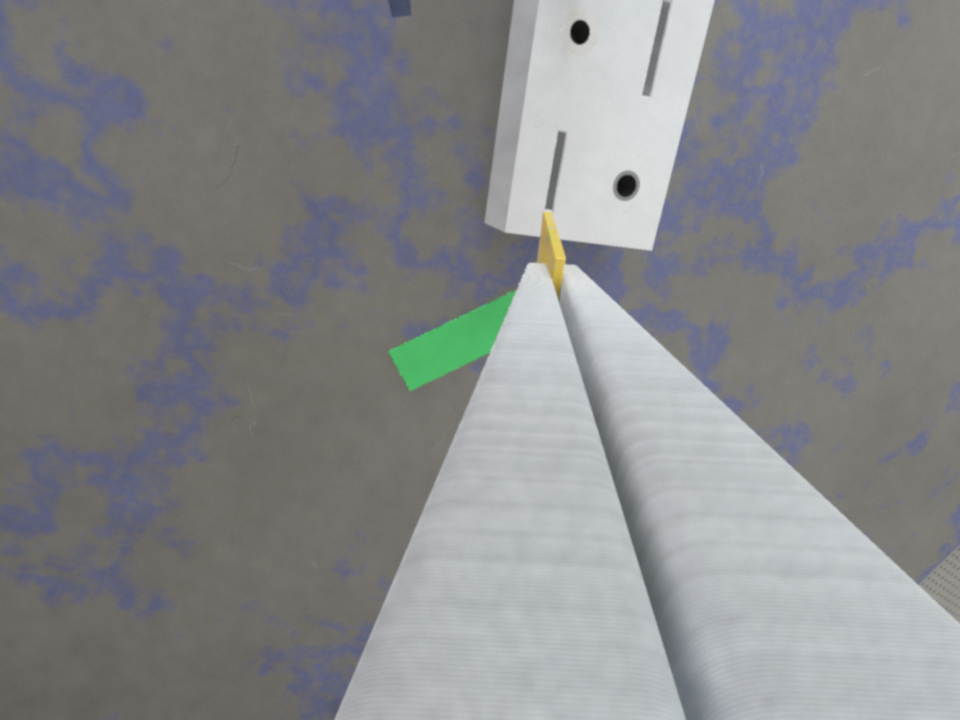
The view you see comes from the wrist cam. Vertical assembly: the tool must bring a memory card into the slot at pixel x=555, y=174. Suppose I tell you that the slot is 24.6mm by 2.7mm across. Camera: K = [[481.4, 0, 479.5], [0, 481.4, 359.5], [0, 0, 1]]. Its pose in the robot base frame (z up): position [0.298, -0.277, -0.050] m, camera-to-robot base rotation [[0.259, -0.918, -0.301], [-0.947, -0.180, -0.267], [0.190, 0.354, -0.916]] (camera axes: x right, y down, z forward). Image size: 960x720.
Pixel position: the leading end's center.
[541, 252]
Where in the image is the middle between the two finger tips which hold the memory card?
[549, 282]
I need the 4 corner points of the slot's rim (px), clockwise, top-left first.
[558, 131], [566, 132], [551, 216], [544, 214]
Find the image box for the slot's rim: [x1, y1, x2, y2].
[544, 131, 566, 216]
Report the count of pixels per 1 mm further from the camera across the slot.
3.0
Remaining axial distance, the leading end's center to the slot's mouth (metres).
0.025 m
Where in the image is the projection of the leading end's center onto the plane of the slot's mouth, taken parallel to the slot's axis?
[518, 241]
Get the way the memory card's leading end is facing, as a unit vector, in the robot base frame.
[0.28, -0.14, -0.95]
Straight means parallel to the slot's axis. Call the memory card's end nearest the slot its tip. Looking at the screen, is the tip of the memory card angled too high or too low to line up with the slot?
Too high
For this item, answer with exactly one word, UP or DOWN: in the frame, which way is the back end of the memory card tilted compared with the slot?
DOWN
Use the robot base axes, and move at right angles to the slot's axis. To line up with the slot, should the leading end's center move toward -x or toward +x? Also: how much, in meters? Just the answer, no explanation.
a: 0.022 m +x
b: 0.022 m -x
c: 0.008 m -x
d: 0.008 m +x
a
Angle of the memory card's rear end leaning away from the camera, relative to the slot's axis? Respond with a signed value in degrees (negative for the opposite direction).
-9
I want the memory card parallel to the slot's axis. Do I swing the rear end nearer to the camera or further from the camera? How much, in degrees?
9 degrees further
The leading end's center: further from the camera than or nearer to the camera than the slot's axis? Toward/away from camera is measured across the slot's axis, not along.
nearer
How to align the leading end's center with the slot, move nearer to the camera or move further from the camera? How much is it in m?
0.007 m further
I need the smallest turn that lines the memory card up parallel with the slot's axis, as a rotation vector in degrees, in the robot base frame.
[8, 17, 0]
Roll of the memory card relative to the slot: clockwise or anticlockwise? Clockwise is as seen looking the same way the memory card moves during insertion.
anticlockwise
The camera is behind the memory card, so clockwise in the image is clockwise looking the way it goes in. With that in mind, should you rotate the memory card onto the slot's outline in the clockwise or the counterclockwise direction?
Rotate it in the clockwise direction.
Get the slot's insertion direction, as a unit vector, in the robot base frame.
[0.00, 0.00, -1.00]
